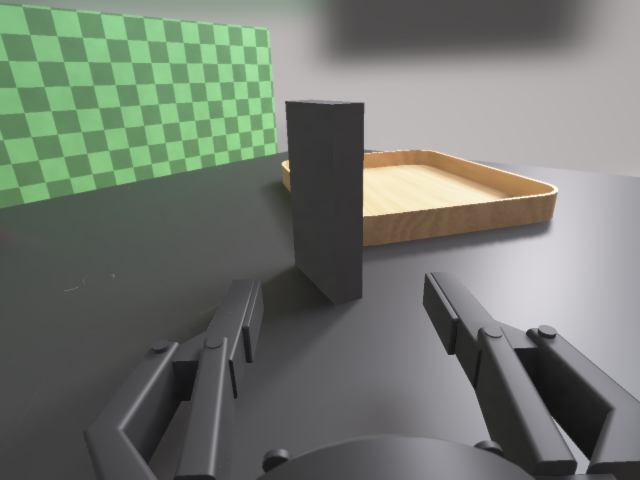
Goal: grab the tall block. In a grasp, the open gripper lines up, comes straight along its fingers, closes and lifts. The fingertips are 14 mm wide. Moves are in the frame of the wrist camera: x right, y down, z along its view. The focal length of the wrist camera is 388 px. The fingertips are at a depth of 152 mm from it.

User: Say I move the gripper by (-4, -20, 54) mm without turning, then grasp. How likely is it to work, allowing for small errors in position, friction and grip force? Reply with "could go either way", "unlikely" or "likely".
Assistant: could go either way

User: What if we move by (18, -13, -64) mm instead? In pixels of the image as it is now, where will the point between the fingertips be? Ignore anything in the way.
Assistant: (437, 273)
